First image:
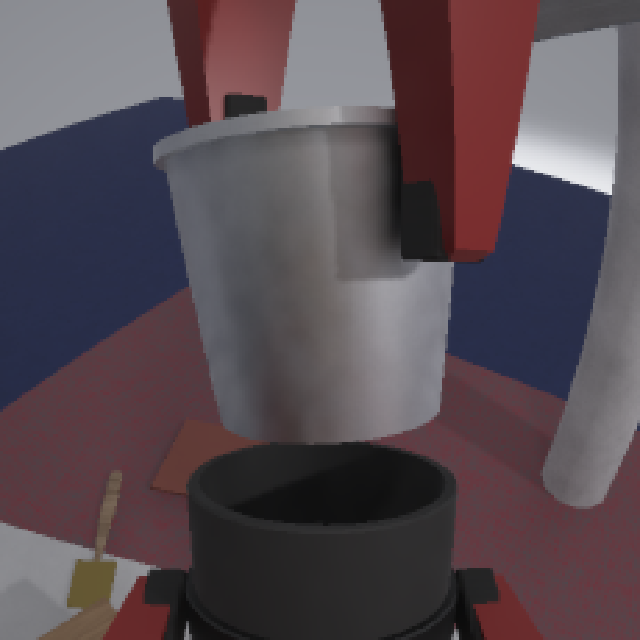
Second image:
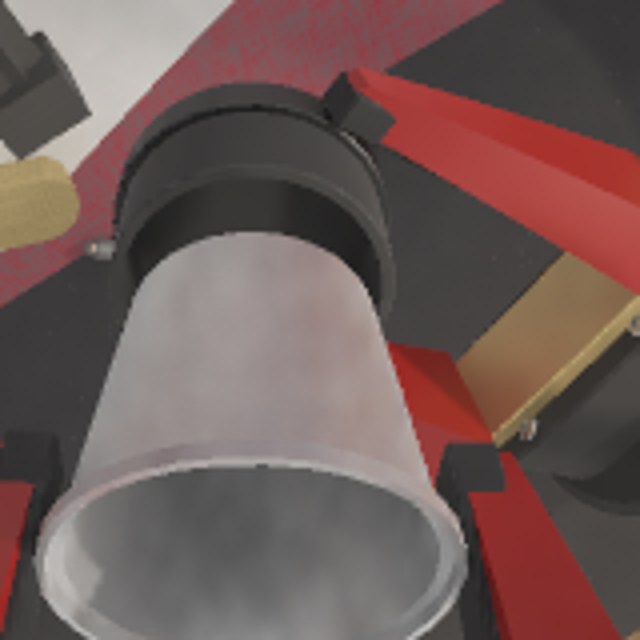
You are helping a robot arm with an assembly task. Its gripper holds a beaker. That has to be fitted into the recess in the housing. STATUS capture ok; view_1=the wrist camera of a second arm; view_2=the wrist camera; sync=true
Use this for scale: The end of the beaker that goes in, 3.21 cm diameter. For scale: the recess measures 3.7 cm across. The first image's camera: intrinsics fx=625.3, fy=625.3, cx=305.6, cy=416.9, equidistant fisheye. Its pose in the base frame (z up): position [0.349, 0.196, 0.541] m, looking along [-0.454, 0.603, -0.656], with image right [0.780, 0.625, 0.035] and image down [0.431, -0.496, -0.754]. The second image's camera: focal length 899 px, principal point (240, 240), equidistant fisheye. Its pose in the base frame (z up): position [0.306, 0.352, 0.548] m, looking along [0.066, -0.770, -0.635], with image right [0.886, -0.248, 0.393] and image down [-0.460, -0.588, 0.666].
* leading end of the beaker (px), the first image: (330, 408)
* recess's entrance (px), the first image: (322, 475)
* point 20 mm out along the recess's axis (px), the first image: (323, 343)
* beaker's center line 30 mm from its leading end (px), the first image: (316, 201)
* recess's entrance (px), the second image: (251, 292)
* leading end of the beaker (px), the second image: (252, 330)
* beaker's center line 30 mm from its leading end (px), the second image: (251, 519)
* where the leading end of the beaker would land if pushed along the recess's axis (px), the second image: (252, 285)
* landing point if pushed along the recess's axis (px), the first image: (329, 474)
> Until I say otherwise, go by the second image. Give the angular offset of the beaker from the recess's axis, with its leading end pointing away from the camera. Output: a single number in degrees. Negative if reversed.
-4.8
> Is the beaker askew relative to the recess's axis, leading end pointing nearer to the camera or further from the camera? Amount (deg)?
nearer, 4.8 deg
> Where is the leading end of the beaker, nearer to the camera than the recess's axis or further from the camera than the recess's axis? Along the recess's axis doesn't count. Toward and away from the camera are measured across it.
nearer
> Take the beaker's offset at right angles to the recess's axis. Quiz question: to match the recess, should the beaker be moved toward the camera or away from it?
Away from it
